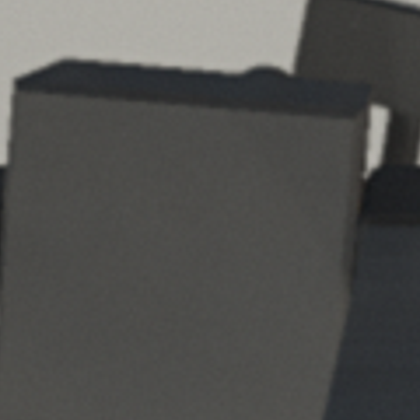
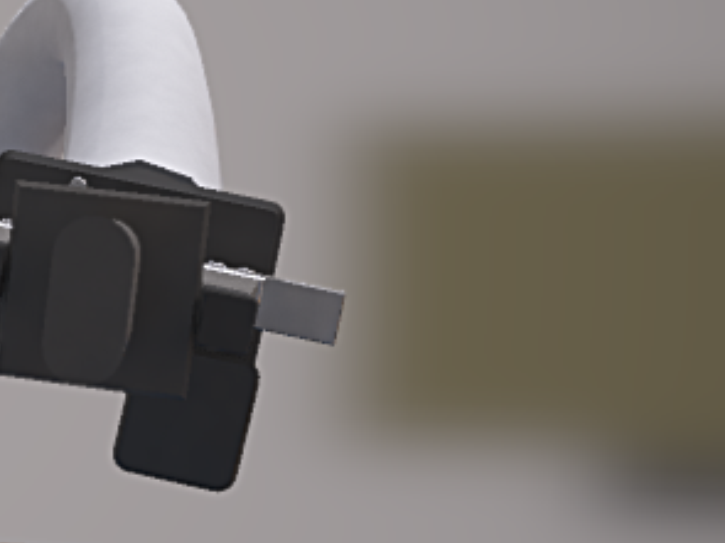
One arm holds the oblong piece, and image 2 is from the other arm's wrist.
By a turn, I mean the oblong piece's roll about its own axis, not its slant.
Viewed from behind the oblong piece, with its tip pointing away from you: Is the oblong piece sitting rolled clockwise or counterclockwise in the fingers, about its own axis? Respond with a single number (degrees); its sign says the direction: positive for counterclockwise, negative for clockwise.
-5

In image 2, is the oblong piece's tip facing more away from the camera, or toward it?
toward

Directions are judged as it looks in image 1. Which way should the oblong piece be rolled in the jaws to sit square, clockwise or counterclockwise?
counterclockwise

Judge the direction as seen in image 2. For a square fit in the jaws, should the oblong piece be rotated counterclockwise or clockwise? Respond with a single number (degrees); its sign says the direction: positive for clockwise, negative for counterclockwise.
5

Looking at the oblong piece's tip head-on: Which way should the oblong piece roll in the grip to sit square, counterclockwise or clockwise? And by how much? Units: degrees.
clockwise, 5 degrees
